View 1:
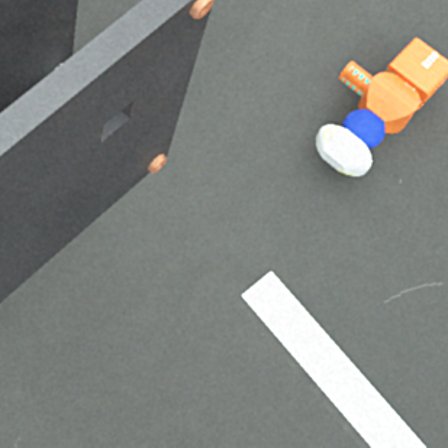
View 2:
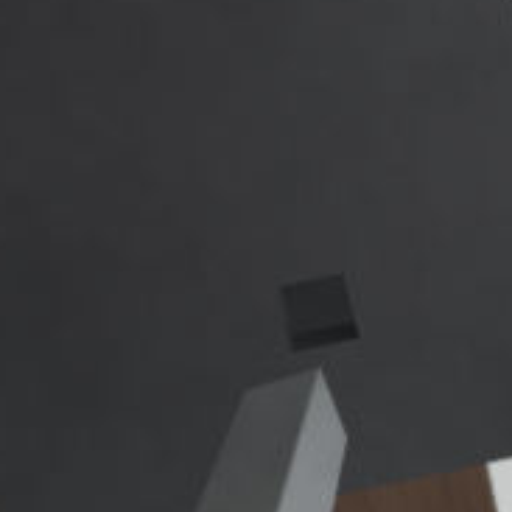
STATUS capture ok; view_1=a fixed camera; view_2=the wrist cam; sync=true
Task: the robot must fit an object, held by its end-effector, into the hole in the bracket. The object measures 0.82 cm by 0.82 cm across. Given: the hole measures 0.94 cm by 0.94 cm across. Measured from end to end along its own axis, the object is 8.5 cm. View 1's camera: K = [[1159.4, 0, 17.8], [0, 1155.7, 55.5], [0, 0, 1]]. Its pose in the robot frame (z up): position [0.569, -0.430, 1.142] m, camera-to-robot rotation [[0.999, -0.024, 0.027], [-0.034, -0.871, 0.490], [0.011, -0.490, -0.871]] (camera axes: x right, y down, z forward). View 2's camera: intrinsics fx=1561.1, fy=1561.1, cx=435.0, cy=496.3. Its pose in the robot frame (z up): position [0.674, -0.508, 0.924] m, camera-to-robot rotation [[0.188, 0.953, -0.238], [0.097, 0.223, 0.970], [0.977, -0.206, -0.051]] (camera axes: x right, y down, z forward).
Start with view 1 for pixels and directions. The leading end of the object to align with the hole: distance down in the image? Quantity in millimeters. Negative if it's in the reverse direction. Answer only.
-5.5
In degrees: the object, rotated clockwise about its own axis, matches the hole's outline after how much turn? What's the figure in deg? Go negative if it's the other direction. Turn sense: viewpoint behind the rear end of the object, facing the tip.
7
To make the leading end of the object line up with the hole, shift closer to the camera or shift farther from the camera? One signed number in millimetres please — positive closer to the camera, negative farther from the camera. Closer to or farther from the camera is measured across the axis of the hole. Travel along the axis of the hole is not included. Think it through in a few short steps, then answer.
View 1: tip at [253, 287], hole at [117, 121]
View 2: tip at [296, 414], hole at [317, 313]
Let g be the gap along the axis, d the offset away from view 1's camera, and s the offset downward in view 1
s ≈ 5.5 mm
In view 1 it looks 45.3 mm out along the axis: 0.97 g + 0.26 d = 45.3
In view 2 it looks -1.5 mm across the axis (right is positive): -0.78 d - 0.63 s = -1.5
Solving: g = 47.4 mm, d = -2.5 mm
=> -2.5
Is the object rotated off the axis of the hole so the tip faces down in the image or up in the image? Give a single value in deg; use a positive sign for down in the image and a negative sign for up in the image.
-5
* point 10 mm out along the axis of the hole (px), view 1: [147, 151]
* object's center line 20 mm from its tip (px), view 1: [319, 363]
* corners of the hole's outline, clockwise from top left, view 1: [103, 125], [133, 100], [129, 118], [100, 142]
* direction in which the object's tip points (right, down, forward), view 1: [-0.61, -0.72, 0.34]
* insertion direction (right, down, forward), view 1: [-0.67, -0.65, 0.36]
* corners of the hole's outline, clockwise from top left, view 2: [273, 288], [343, 272], [359, 338], [291, 352]
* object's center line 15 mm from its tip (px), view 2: [280, 467]
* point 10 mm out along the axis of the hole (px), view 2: [315, 340]
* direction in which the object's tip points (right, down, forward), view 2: [0.02, -0.39, 0.92]
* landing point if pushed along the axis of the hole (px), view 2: [308, 270]
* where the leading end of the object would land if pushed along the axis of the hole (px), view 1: [98, 137]
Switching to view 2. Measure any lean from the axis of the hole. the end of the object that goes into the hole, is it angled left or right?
right
